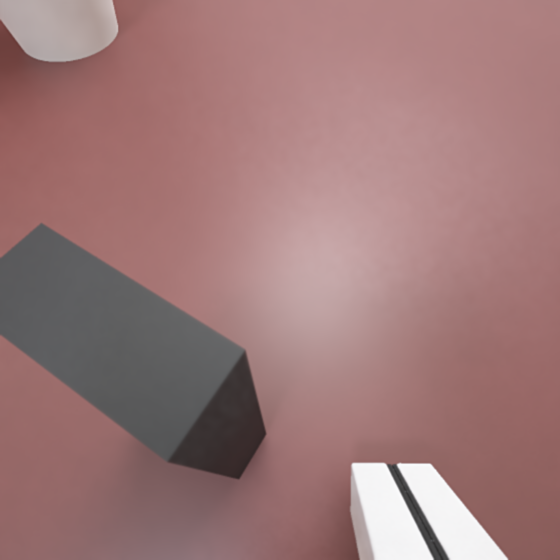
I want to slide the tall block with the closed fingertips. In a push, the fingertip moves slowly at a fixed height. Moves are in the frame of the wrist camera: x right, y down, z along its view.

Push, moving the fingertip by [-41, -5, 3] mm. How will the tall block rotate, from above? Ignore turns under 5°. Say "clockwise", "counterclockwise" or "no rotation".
clockwise
